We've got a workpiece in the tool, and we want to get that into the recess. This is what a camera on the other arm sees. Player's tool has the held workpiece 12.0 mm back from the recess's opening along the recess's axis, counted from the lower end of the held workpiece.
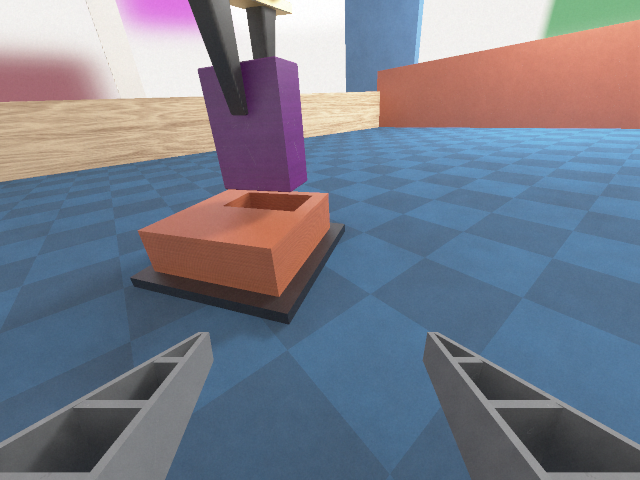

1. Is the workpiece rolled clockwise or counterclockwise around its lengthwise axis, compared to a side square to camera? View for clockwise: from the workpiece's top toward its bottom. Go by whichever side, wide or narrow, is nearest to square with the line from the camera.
clockwise
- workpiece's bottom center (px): [267, 185]
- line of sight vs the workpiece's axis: 76°
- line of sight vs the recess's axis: 72°
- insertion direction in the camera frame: [0.07, 0.90, 0.44]
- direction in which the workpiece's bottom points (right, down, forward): [0.07, 0.90, 0.44]
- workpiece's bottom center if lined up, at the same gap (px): [266, 185]
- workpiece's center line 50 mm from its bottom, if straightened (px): [255, 112]
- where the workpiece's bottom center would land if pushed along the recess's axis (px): [269, 200]
